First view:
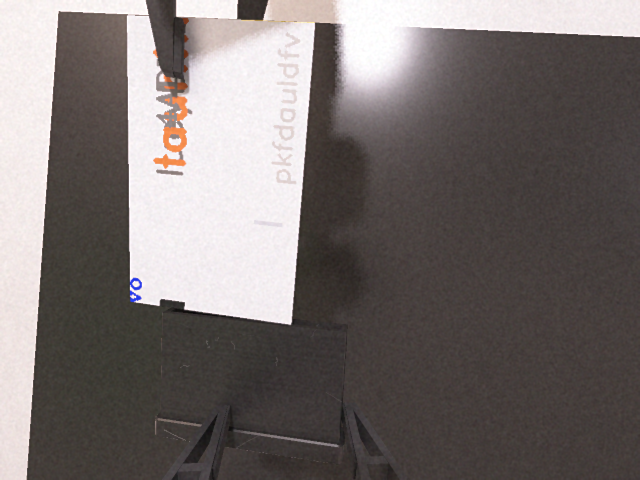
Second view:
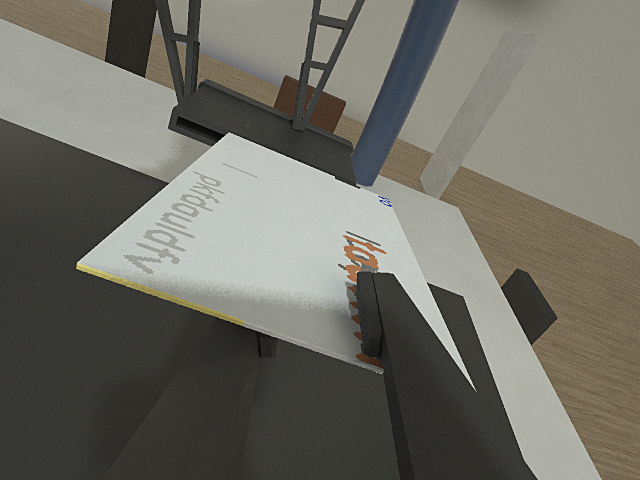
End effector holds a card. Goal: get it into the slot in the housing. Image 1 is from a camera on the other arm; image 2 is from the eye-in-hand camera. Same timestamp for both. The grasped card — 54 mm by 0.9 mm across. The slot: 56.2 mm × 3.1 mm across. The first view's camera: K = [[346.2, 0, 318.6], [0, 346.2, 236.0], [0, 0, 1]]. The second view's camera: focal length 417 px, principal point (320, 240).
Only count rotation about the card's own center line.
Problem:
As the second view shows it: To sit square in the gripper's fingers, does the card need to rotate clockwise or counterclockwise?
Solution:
Counterclockwise
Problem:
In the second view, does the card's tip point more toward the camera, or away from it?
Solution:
Away
